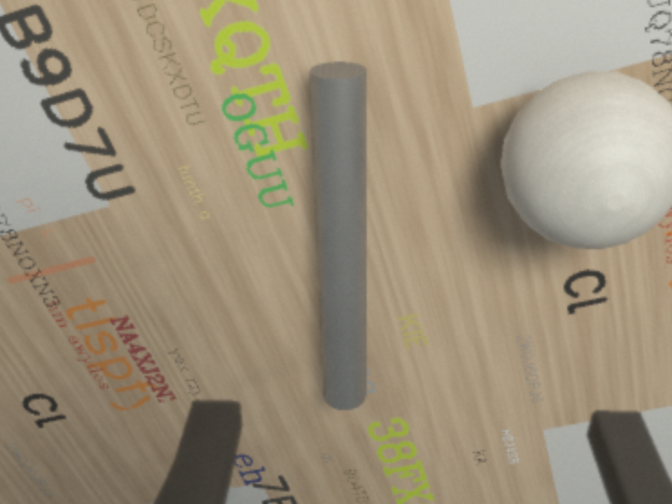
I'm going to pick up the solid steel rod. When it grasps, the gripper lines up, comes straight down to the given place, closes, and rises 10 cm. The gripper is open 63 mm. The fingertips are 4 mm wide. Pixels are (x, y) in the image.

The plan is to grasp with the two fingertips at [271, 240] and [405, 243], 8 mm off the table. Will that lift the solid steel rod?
Yes.
